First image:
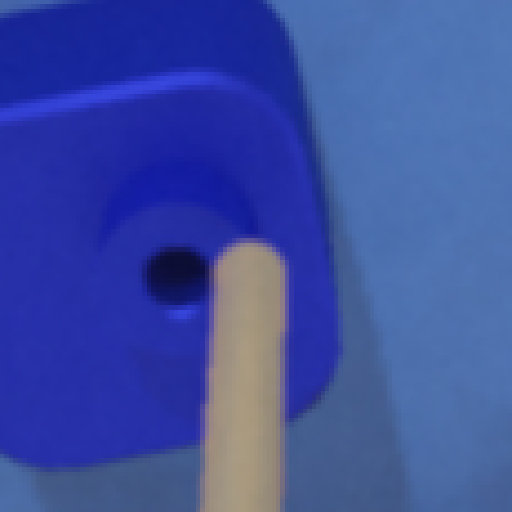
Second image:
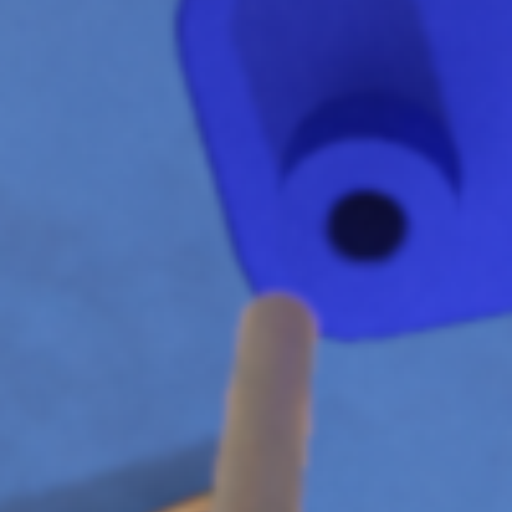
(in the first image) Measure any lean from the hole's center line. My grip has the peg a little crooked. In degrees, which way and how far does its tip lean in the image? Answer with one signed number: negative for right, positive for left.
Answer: -2°

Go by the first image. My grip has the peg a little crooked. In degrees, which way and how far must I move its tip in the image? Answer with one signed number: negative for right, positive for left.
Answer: 2°

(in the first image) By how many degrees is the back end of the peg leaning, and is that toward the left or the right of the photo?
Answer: 2°, toward the left.

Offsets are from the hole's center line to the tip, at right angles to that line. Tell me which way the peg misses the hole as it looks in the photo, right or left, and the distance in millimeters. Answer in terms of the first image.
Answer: Right, 7.8 millimeters

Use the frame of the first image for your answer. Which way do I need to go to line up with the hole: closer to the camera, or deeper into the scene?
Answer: Deeper into the scene.

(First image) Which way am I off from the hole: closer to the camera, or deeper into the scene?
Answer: Closer to the camera.

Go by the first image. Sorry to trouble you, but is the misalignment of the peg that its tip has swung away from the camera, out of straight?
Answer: No

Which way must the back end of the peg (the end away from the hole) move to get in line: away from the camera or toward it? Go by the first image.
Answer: Toward it
